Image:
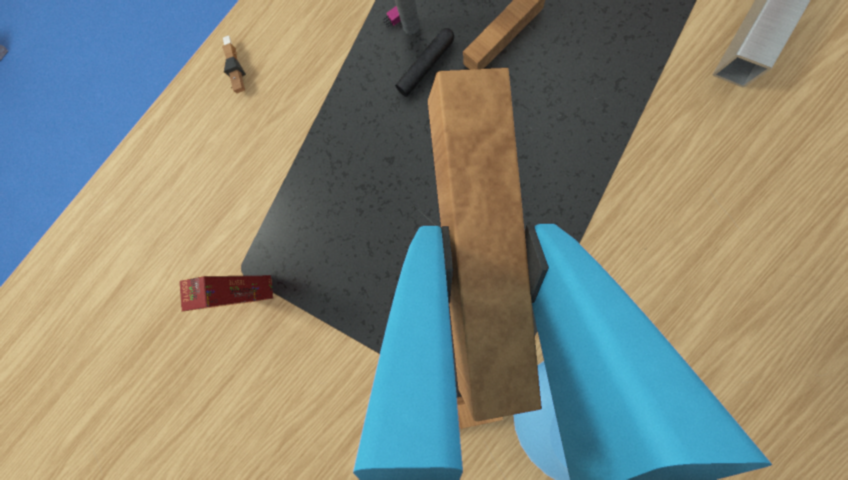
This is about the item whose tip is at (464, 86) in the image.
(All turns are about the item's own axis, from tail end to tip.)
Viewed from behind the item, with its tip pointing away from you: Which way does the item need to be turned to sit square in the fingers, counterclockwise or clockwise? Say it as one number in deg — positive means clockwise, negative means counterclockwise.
-7
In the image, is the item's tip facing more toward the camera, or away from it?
away
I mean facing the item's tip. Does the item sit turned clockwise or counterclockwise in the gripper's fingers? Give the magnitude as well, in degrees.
7° counterclockwise
